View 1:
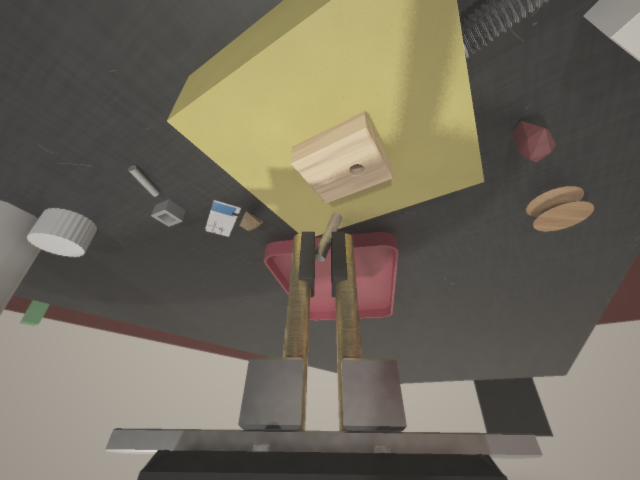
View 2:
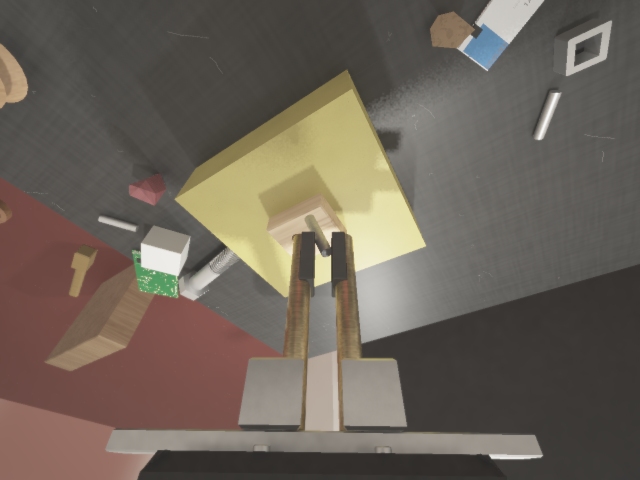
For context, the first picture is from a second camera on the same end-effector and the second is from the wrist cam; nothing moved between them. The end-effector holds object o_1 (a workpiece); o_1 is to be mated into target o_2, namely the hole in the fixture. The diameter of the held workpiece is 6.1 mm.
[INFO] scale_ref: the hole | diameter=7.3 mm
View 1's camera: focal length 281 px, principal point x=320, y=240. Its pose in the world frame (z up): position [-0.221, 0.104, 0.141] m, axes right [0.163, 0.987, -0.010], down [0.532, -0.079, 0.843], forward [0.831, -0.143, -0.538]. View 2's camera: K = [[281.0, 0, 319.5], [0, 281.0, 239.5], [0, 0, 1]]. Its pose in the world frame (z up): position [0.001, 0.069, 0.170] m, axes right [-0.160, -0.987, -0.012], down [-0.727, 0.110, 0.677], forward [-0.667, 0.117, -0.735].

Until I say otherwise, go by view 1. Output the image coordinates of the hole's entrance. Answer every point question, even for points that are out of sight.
x=356, y=170

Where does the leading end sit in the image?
x=337, y=216

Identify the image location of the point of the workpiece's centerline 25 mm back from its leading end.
x=321, y=252

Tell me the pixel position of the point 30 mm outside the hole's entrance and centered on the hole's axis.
x=361, y=217

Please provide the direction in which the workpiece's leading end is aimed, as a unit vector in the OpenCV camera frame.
[0.35, -0.79, 0.51]

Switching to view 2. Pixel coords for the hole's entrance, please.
x=297, y=238

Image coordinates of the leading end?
x=309, y=218

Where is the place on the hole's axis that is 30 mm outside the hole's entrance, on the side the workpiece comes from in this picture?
x=293, y=273

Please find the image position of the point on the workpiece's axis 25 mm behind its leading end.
x=324, y=248

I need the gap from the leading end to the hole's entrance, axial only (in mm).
10.3 mm

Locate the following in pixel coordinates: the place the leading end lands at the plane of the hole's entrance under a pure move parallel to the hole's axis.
x=310, y=208

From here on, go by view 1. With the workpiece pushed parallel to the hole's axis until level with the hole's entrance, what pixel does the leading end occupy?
x=336, y=202

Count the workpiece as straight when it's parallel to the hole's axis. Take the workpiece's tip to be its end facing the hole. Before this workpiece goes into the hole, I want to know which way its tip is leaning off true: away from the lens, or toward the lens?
Away from the lens

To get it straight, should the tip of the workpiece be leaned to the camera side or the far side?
Lean it 3° to the camera side.

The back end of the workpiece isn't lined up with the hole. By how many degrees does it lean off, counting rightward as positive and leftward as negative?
-20°

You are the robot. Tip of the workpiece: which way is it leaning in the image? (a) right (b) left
a

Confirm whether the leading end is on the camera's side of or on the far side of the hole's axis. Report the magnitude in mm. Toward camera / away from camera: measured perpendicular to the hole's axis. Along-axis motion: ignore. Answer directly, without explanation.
far side, 23.5 mm

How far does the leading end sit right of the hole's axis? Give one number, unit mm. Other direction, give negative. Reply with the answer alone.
-11.8

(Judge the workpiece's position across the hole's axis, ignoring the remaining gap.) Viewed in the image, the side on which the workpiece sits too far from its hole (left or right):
Left
